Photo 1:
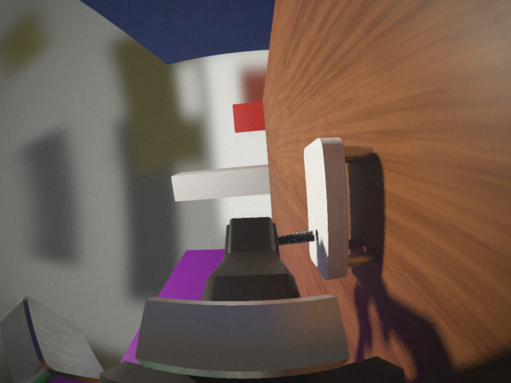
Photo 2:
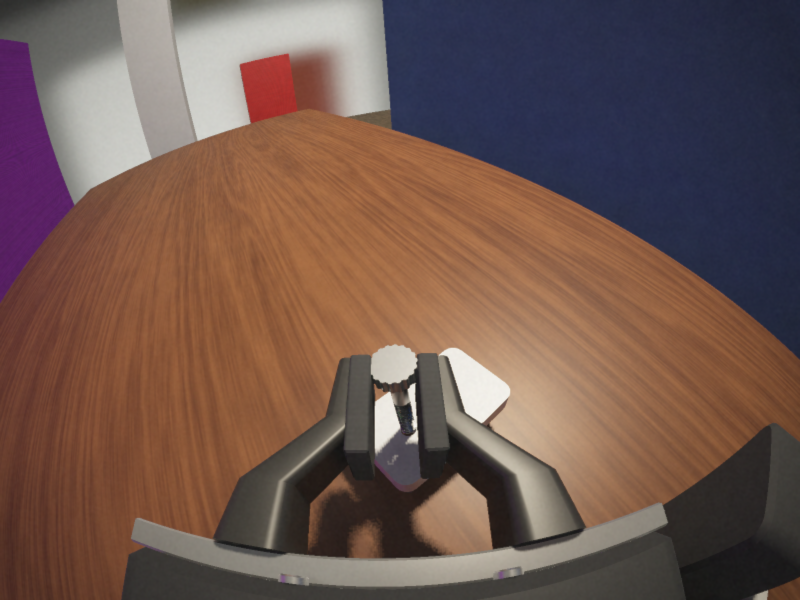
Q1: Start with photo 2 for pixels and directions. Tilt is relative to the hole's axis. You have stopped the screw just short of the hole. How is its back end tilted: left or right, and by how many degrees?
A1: Left, 4°
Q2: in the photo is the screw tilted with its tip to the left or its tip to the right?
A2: right
